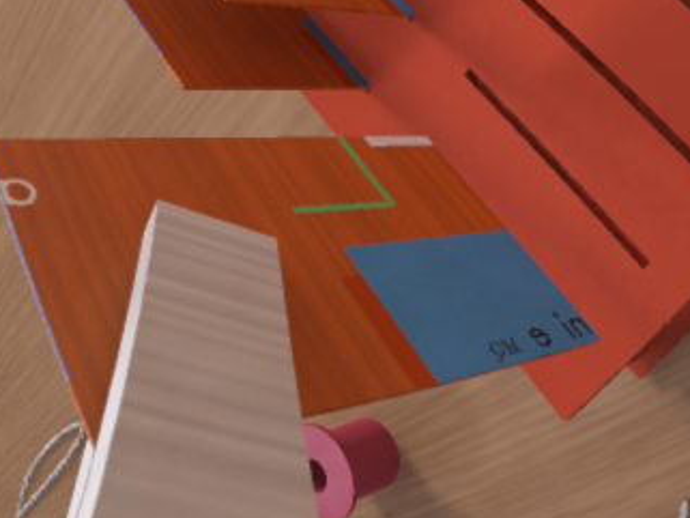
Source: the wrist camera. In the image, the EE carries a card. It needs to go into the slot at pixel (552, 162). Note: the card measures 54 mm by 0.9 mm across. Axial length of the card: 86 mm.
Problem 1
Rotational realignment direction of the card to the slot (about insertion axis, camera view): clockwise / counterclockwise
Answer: clockwise
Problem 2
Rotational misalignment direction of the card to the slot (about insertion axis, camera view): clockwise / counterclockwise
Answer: counterclockwise
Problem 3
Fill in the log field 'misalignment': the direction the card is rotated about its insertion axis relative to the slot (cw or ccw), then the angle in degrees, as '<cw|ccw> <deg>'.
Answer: ccw 5
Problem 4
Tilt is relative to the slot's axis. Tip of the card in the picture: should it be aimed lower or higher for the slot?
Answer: higher
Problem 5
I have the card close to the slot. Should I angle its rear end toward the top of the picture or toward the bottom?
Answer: Bottom
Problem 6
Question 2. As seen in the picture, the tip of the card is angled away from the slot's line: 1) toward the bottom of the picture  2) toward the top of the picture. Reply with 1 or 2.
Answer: 1
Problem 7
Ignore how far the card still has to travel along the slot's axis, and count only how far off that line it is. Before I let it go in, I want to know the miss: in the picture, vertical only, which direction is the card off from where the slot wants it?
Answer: Down
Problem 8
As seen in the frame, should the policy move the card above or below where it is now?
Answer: Above
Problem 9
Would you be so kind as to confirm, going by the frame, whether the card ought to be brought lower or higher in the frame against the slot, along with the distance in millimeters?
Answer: Higher, 11.1 mm
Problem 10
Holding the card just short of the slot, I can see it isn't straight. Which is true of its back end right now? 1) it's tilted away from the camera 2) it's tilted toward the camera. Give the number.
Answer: 1
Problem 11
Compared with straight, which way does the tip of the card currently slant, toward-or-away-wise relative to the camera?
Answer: Toward the camera
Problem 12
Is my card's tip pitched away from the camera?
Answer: No.
